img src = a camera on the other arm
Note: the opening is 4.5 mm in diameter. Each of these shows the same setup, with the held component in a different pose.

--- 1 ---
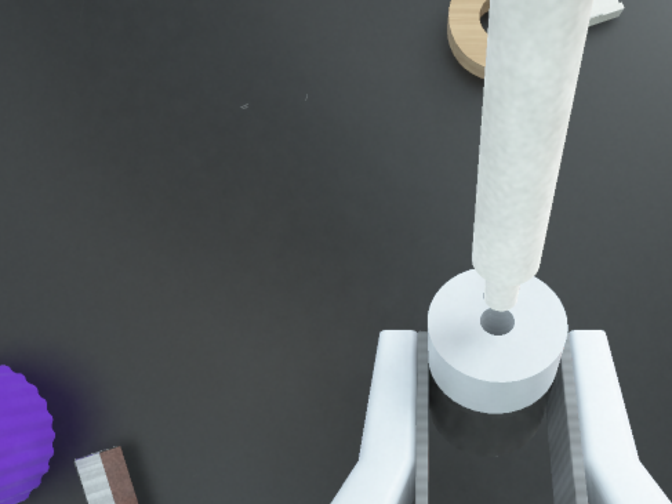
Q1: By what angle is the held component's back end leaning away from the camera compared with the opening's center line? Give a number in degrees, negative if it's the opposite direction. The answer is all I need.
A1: 0

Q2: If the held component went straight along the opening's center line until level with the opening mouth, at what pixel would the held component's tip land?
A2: (497, 321)

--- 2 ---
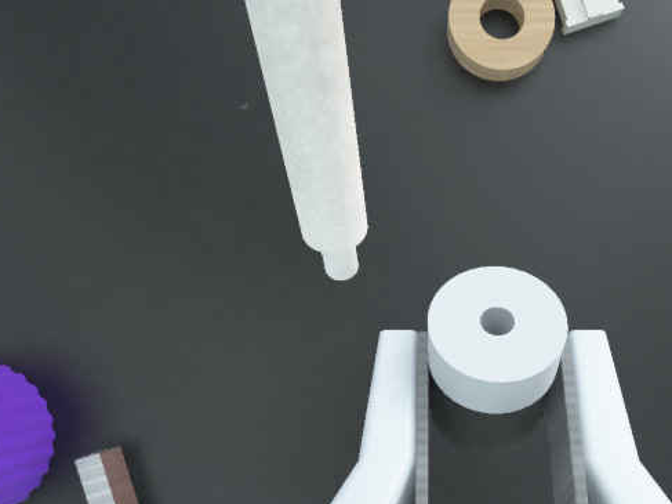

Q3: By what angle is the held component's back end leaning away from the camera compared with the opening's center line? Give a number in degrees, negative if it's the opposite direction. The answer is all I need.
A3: 0

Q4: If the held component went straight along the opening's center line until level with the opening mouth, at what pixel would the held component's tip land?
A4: (346, 291)

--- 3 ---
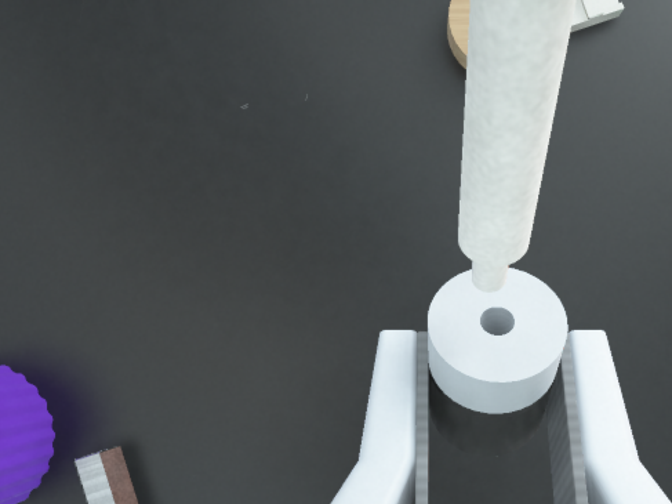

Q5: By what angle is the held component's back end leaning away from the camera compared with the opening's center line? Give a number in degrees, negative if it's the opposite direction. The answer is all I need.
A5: -2

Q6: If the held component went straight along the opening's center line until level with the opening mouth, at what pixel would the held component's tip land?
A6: (483, 322)

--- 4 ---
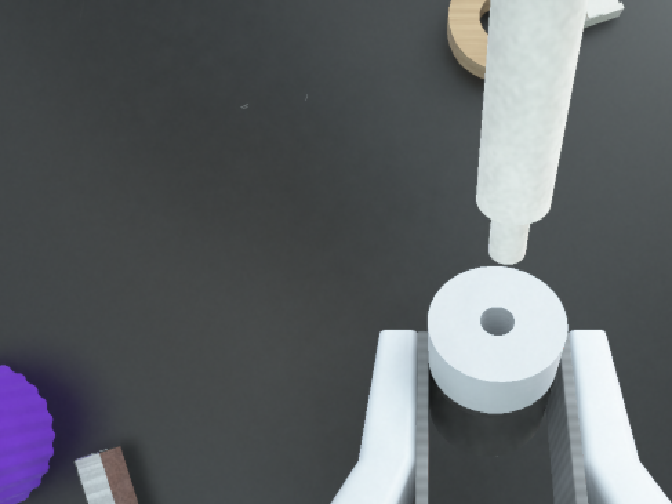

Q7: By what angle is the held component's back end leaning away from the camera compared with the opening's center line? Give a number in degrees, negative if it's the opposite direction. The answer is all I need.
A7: +6

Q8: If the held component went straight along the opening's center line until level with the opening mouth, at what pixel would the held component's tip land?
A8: (497, 320)

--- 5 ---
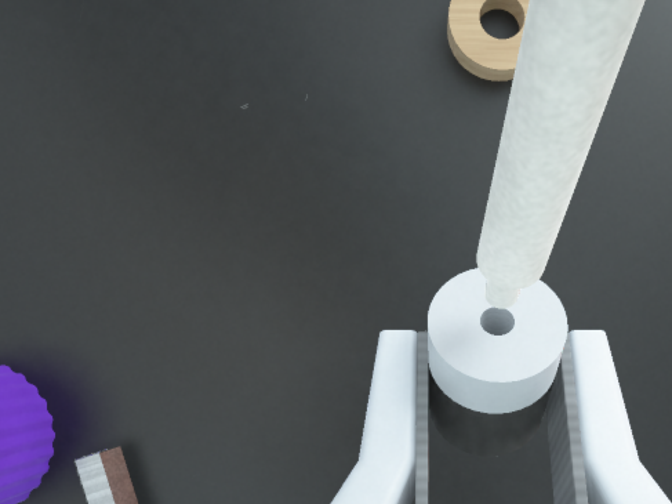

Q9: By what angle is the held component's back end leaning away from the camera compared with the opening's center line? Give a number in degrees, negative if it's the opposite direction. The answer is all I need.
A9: -5

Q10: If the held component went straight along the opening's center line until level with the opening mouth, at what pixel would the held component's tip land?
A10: (497, 321)

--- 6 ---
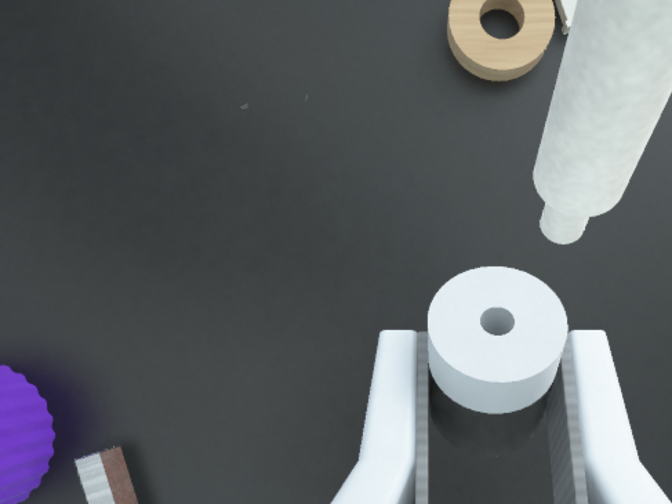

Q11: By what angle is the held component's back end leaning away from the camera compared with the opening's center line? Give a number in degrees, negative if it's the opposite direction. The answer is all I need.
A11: -10

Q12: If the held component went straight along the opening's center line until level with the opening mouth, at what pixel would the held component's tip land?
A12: (531, 358)

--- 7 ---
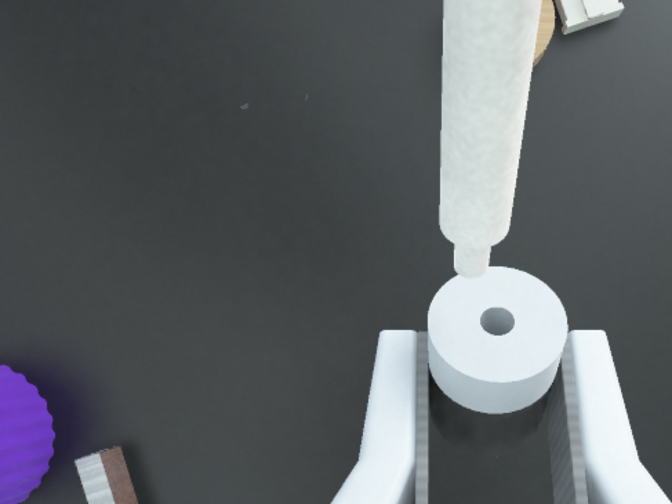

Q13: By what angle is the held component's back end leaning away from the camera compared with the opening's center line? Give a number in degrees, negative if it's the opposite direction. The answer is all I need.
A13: +1

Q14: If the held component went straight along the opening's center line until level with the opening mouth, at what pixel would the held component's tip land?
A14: (467, 309)

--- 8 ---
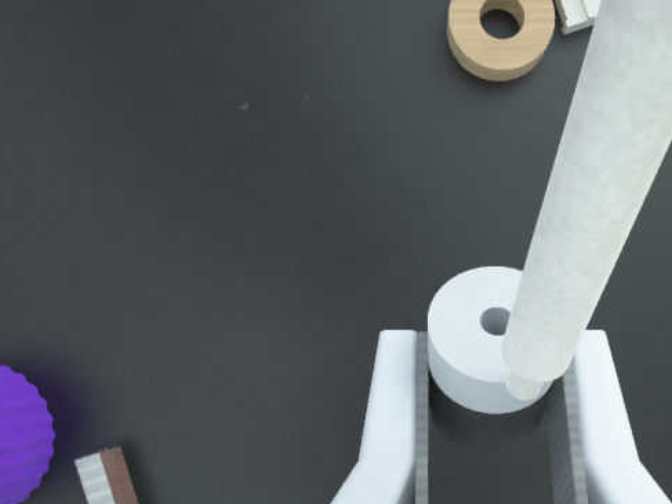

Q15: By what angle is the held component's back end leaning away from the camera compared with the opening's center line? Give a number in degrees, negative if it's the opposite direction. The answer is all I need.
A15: +2

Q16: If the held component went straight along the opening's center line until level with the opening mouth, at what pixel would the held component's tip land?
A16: (522, 388)
